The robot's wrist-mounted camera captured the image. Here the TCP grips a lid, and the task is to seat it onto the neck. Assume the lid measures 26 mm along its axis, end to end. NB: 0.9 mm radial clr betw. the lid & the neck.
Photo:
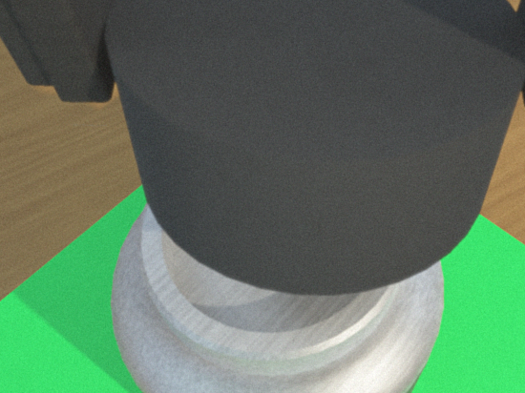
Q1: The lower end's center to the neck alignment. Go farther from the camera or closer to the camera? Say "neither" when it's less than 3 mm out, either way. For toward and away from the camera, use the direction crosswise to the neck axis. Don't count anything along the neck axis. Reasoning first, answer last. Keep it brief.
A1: Lower end at [317, 156], neck at [274, 227]
Gap along the axis ≈ 19.9 mm
Pushed straight on, it lands at [318, 213]
Its miss has a component of 10.5 px farther from the camera
Scale that way ≈ 4.39 px/mm
Offset = 10.5 / 4.39 = 2.4 mm
Answer: neither
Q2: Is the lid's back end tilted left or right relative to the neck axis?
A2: Right
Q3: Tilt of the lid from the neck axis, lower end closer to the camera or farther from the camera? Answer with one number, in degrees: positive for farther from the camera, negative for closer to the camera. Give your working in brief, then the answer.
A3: If it were straight, the lid would be seen about 35° from end-on
It's seen about 47° from end-on
Its back end leans 47 - 35 = 12° farther from the camera, so its lower end points closer to the camera
Answer: -12
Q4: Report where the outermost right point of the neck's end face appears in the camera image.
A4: [401, 219]
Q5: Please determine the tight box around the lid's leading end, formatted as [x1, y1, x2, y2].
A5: [142, 57, 485, 296]
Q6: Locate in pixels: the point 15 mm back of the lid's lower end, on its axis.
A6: [320, 85]
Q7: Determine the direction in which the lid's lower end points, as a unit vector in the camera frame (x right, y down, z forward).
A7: [-0.08, 0.65, 0.75]
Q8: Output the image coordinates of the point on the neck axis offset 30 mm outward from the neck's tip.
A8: [262, 134]
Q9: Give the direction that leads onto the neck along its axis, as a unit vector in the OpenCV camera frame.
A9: [-0.06, 0.49, 0.87]
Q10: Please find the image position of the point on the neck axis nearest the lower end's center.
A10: [267, 170]
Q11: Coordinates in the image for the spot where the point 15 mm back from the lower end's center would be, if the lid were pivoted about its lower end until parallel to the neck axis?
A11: [317, 99]
